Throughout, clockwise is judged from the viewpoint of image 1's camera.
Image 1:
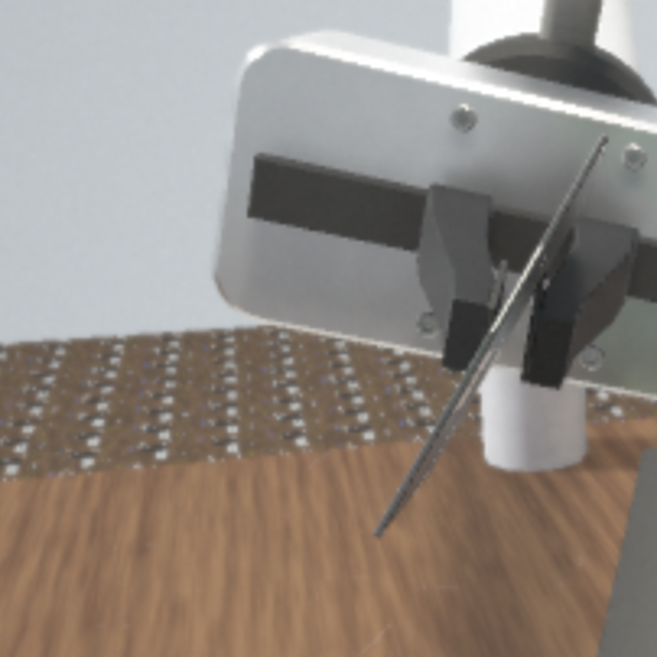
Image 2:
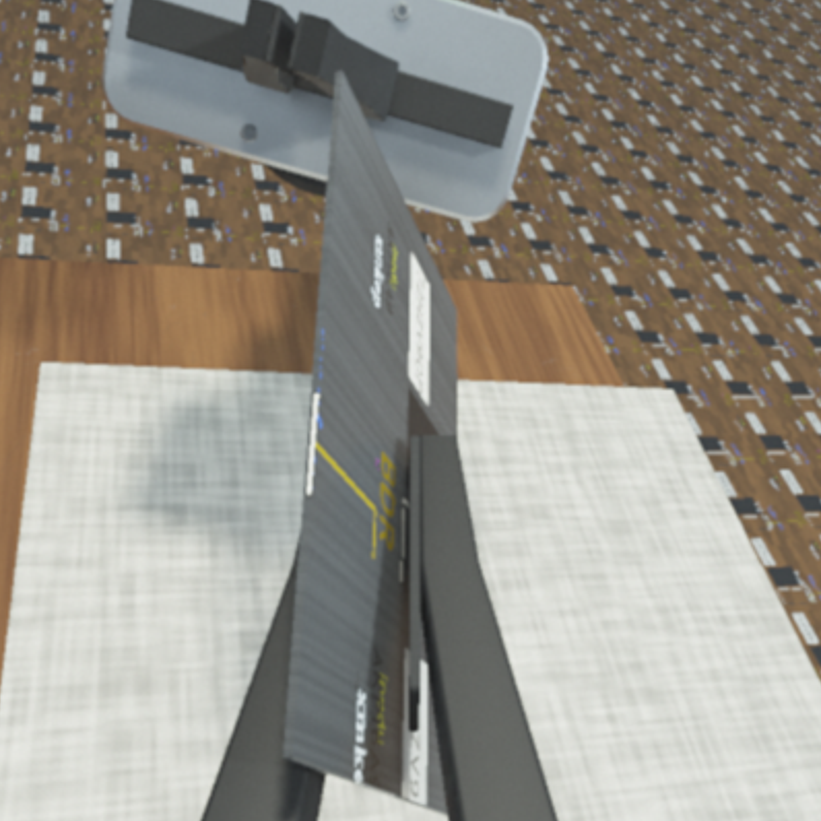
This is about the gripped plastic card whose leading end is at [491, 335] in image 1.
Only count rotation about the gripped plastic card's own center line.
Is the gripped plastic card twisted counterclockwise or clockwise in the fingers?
clockwise
